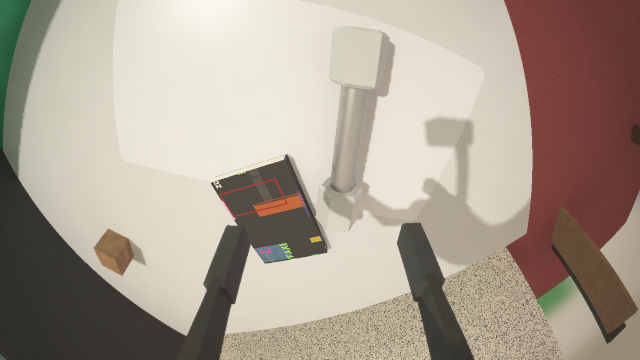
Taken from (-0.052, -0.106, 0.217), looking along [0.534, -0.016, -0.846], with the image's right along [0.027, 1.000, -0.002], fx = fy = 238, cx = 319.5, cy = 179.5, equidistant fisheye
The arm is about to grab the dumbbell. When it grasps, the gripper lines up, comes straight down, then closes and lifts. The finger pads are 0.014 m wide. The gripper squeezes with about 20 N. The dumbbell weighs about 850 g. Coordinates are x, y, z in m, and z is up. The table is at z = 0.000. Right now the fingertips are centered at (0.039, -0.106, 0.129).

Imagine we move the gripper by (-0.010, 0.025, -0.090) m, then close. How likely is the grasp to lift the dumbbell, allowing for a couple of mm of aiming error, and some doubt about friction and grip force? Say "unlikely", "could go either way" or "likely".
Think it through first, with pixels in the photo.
Open fingertips: (302, 147) and (399, 146)
Their height above the table: 0.039 m
Way in: clear.
Between the pads: nothing. They close 0.007 m short of it.
Answer: unlikely
